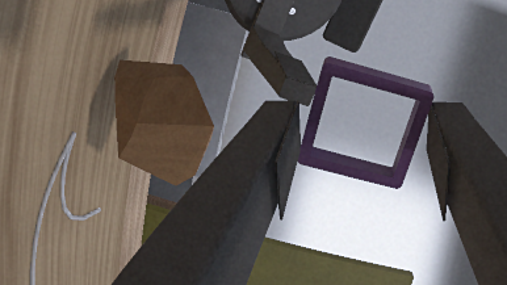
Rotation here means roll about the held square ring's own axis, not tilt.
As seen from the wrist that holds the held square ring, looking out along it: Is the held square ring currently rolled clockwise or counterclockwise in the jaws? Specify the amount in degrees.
clockwise, 16°

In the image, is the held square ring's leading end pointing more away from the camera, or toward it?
away
